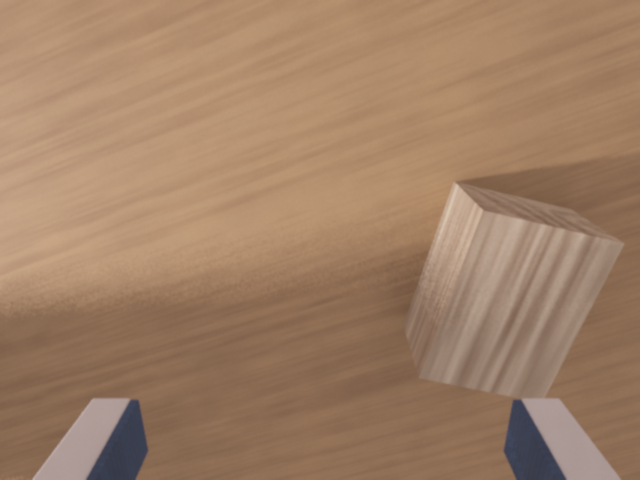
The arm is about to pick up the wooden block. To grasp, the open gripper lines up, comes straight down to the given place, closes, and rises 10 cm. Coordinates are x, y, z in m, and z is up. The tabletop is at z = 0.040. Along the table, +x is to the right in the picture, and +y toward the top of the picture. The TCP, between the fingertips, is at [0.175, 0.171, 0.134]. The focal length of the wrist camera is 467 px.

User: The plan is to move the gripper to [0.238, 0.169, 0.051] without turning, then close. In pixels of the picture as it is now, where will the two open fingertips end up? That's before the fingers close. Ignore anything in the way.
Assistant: [362, 285] and [585, 284]

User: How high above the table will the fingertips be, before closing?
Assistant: 0.011 m

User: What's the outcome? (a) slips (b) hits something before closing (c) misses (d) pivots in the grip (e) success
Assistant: e

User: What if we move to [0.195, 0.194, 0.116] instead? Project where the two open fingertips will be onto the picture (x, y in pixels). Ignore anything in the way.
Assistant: [228, 313] and [570, 312]

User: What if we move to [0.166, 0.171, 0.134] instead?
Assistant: [110, 425] and [473, 425]

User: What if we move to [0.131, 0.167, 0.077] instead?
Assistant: [83, 320] and [333, 320]

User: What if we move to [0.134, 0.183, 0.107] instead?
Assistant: [38, 329] and [348, 329]
